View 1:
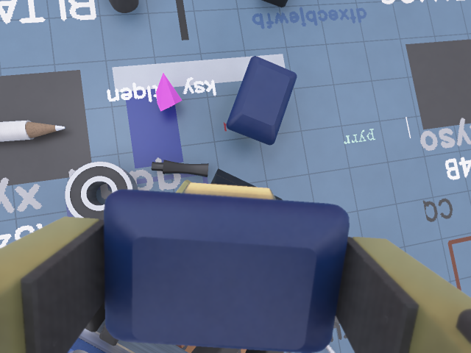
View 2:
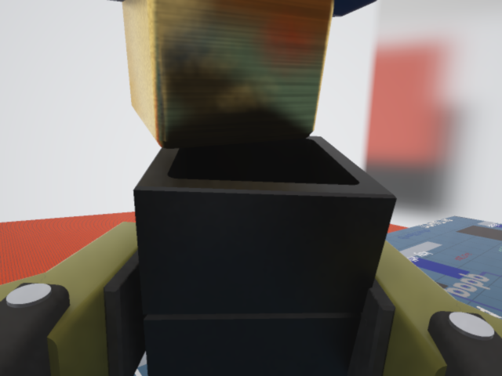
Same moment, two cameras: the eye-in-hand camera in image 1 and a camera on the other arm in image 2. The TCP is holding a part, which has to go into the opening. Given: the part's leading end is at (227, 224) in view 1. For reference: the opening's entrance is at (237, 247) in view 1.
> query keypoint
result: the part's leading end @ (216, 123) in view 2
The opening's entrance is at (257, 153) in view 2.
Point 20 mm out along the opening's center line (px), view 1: (239, 273)
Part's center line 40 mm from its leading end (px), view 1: (222, 287)
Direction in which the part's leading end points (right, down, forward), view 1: [0.00, -0.19, 0.98]
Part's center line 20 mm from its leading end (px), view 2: (218, 12)
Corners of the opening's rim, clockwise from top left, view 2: (186, 132), (312, 138), (363, 185), (165, 178)
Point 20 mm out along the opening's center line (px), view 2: (267, 37)
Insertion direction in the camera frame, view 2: [-0.07, 0.92, 0.38]
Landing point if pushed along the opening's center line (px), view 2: (215, 141)
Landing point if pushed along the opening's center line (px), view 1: (227, 221)
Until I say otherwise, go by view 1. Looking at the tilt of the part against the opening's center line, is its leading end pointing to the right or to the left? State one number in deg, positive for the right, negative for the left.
+2
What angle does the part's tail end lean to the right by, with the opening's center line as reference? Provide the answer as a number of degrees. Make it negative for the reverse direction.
-2
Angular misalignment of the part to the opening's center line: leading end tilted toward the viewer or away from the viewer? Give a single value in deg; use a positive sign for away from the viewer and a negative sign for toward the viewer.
-2
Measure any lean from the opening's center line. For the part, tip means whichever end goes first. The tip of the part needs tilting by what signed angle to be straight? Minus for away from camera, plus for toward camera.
-2°
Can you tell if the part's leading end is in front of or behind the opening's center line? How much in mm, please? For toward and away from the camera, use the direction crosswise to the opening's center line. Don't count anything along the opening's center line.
In front, 10.6 mm
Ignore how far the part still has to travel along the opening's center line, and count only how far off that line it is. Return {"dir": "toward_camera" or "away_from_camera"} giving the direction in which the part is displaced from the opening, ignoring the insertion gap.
{"dir": "toward_camera"}
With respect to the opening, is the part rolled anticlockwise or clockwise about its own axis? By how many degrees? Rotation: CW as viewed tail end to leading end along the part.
Anticlockwise, 22 degrees
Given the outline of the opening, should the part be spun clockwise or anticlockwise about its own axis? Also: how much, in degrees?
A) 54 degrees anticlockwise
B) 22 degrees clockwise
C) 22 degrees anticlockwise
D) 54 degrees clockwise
B
